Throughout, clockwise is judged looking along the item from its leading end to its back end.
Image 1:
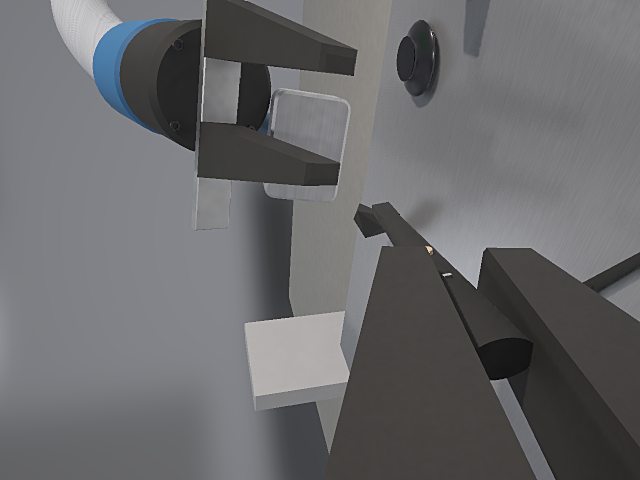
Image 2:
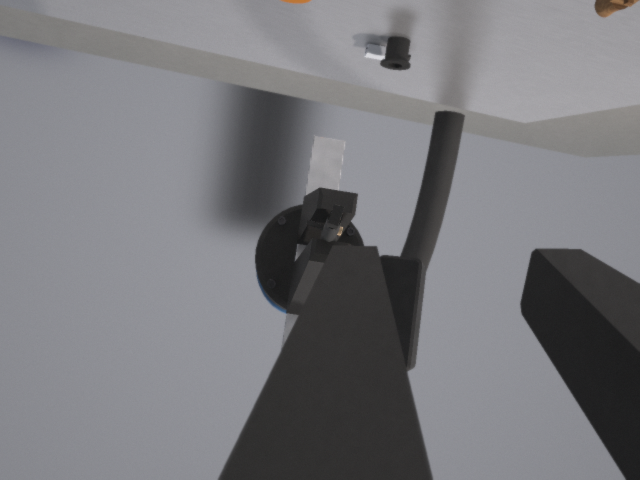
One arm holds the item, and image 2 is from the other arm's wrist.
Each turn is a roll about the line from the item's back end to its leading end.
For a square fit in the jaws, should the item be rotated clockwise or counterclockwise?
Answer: counterclockwise
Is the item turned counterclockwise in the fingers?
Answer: no
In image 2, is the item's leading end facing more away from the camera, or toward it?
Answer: toward
